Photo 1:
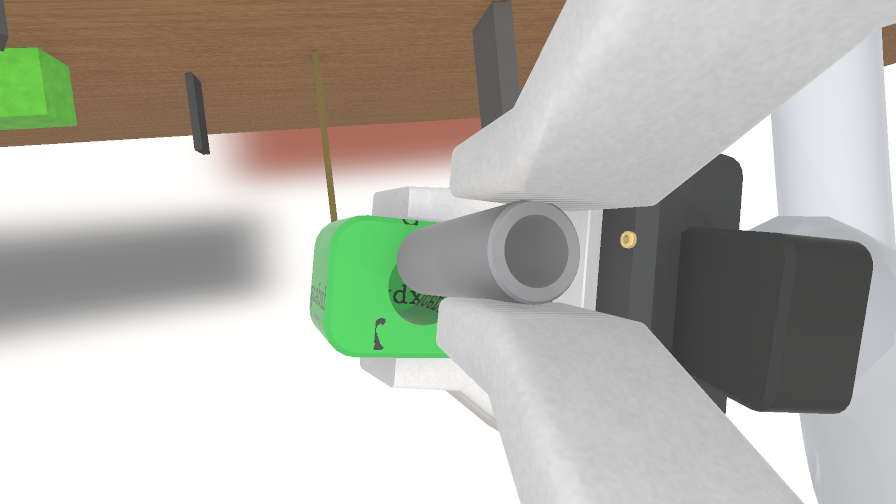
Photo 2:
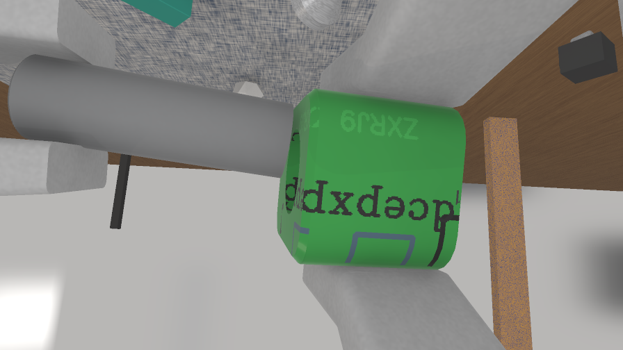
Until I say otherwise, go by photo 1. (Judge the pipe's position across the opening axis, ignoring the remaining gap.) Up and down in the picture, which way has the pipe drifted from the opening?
Up
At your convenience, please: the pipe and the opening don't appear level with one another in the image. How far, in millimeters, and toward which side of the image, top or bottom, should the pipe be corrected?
Toward the bottom, 5.9 mm
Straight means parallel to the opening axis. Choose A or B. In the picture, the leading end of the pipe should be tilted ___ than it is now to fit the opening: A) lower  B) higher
B
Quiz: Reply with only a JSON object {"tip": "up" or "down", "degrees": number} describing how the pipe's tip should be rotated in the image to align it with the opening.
{"tip": "up", "degrees": 4}
